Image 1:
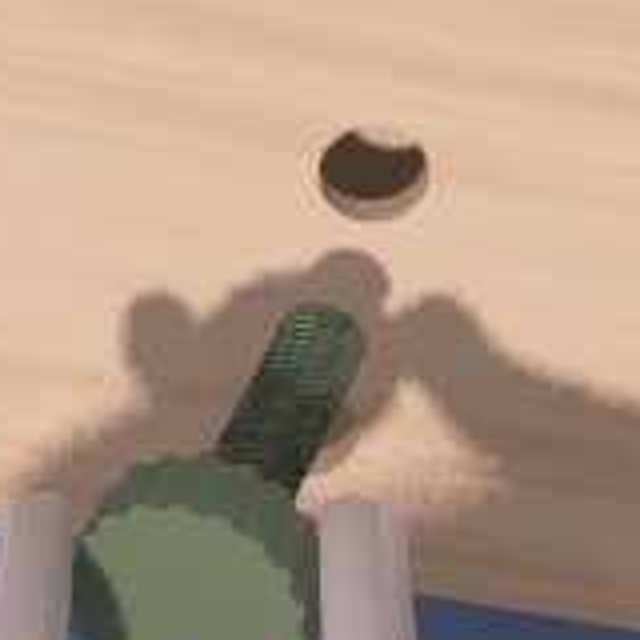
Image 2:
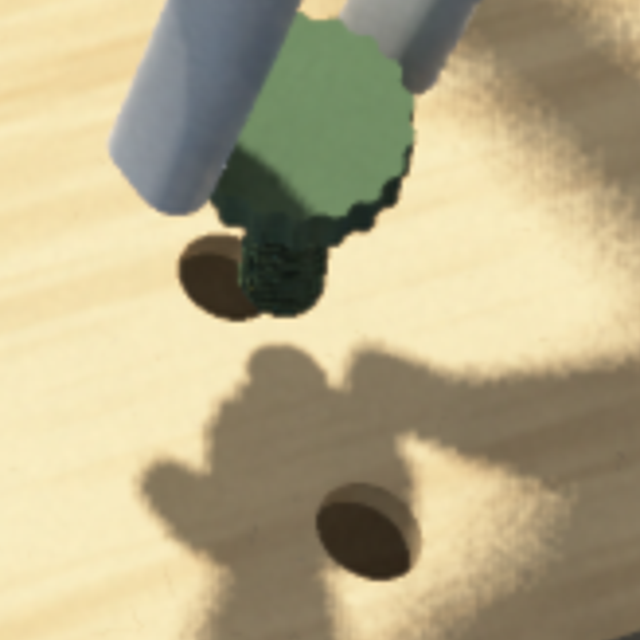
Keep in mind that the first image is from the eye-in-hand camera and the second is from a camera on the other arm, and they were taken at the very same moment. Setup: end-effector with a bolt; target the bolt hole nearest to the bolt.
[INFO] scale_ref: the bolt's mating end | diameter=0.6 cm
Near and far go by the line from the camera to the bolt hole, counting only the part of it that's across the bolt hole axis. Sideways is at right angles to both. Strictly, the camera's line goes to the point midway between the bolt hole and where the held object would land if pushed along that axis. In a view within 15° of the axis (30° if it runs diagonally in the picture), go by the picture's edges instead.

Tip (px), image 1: [324, 337]
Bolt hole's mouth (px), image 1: [373, 174]
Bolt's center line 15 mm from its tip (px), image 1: [258, 465]
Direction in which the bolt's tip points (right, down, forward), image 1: [0.30, -0.49, 0.82]
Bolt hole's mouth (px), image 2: [227, 277]
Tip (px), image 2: [282, 280]
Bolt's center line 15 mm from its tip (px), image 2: [290, 201]
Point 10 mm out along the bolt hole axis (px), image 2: [262, 208]
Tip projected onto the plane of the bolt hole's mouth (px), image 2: [241, 357]
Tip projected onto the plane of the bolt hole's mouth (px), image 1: [320, 248]

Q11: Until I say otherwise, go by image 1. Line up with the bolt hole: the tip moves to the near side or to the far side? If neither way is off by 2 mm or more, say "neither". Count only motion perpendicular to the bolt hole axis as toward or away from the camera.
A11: Near side

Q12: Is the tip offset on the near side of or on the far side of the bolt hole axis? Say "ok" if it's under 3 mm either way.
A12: Far side

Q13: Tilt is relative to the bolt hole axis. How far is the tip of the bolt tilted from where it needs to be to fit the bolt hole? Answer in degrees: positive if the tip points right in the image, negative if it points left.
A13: +17°

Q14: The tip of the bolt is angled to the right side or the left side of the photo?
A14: It is angled to the right side.

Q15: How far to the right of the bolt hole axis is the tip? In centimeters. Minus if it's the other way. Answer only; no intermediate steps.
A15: -0.39

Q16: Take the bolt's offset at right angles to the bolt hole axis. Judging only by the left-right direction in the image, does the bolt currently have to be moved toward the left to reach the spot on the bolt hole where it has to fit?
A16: No

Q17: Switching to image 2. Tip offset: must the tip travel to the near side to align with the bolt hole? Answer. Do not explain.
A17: No

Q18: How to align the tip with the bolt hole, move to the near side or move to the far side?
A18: Far side

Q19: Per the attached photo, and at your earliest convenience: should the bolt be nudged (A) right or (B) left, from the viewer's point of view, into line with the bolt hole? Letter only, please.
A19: B

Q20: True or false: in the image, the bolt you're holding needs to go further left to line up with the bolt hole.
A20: True
